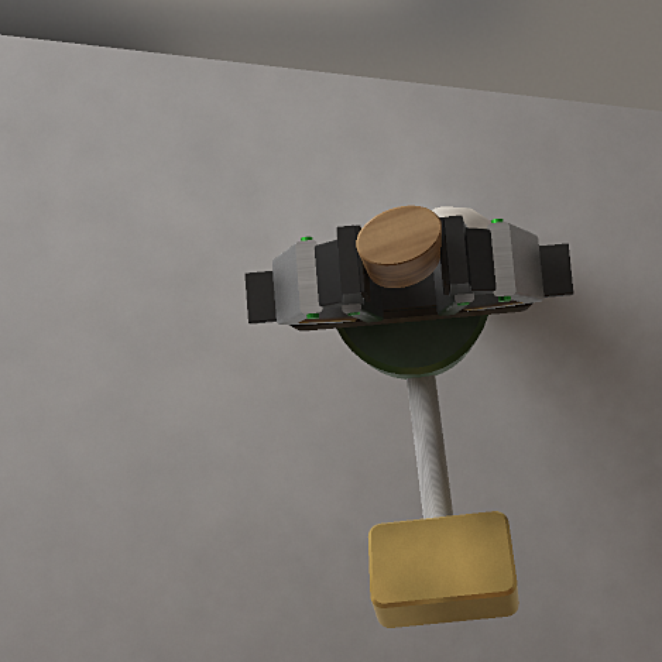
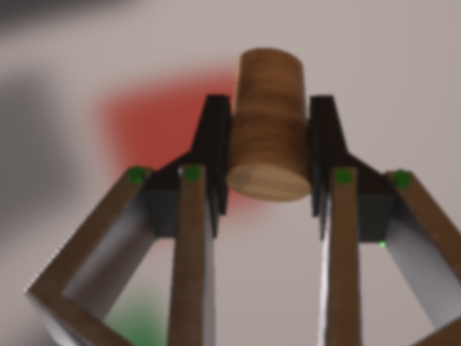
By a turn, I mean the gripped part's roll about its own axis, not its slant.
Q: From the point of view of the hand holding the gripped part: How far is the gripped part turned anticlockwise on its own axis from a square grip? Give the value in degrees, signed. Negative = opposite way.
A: -14
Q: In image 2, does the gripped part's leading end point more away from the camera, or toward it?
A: Away
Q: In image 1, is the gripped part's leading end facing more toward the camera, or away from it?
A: Toward
